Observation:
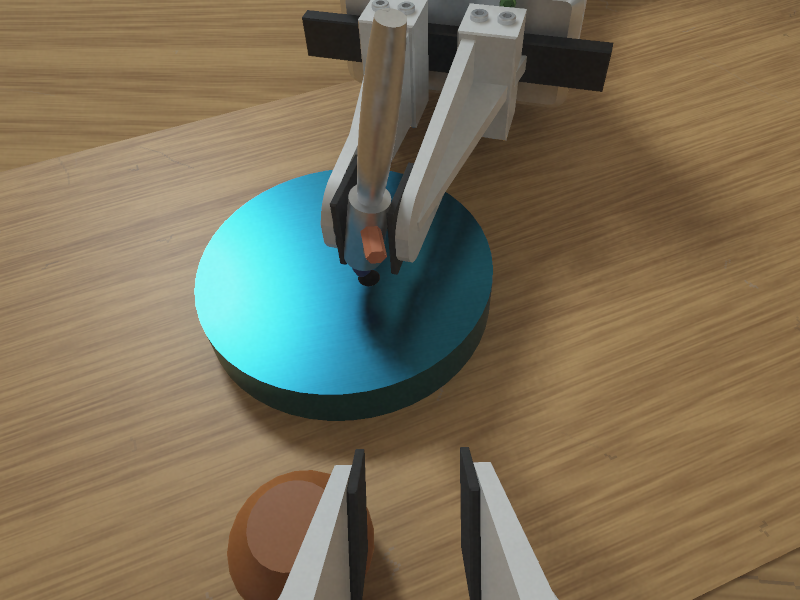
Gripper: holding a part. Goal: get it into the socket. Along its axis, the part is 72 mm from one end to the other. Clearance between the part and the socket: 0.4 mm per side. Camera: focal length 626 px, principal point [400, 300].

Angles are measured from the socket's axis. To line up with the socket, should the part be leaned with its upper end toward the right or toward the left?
Its upper end should be leaned toward the left.

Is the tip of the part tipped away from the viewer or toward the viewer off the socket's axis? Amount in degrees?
Away, 5°

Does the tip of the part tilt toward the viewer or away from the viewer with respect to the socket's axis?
Away

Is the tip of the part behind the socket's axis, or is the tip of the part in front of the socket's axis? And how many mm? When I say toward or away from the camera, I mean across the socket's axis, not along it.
In front, 4 mm

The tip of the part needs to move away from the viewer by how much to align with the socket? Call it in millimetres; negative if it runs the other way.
4
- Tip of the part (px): [361, 273]
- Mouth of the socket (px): [369, 277]
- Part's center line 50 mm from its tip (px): [378, 122]
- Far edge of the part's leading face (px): [360, 269]
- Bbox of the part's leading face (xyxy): [356, 269, 366, 277]
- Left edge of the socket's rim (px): [358, 279]
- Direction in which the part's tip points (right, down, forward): [-0.12, 0.57, 0.82]

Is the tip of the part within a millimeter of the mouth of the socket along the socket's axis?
No
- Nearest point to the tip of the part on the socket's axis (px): [367, 261]
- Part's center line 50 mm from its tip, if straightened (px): [338, 111]
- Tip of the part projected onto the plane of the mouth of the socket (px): [363, 289]
